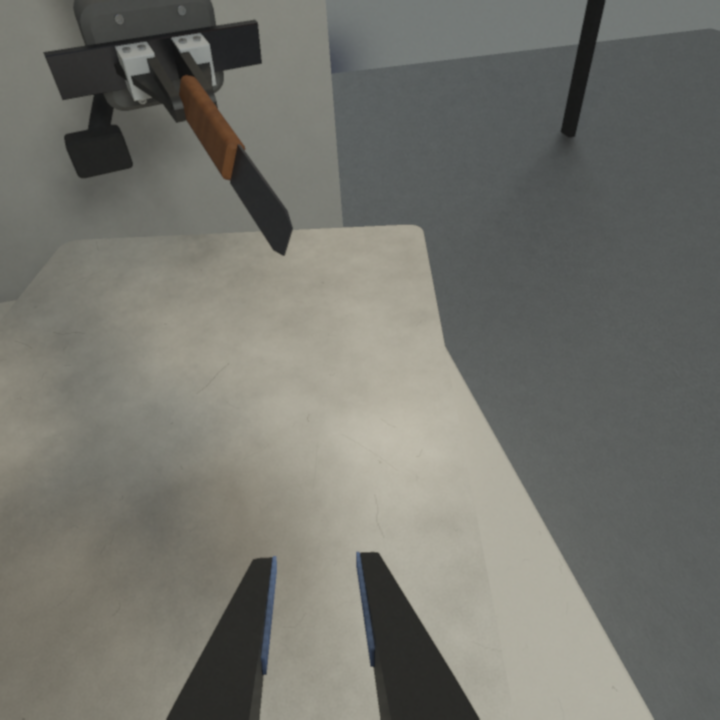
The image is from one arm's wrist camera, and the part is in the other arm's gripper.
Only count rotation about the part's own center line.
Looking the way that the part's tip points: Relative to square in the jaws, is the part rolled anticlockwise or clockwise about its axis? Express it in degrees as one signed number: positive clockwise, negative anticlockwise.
-20
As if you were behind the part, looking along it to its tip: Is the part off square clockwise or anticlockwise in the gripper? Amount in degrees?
20° anticlockwise
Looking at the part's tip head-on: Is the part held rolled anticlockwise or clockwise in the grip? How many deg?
20° clockwise
